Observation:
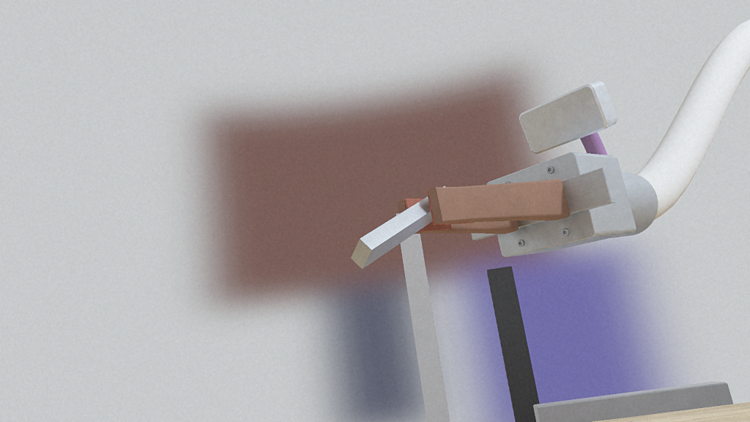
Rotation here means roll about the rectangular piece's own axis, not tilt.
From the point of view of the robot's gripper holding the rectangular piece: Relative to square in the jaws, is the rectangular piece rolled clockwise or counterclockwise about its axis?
Clockwise
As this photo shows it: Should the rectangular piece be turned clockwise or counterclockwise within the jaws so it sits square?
Clockwise
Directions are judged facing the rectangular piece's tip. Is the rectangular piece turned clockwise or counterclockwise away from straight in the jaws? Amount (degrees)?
Counterclockwise, 31°
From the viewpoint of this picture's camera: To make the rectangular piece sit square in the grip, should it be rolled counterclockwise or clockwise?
Clockwise
